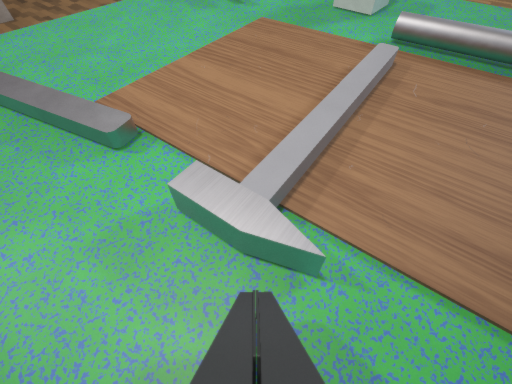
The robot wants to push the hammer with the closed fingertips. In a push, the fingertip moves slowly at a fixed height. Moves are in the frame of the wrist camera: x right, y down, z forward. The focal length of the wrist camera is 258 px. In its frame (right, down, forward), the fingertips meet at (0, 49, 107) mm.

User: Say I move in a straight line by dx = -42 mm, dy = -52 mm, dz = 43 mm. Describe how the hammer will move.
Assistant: It slides, and turns clockwise by about 10° (seen from above).
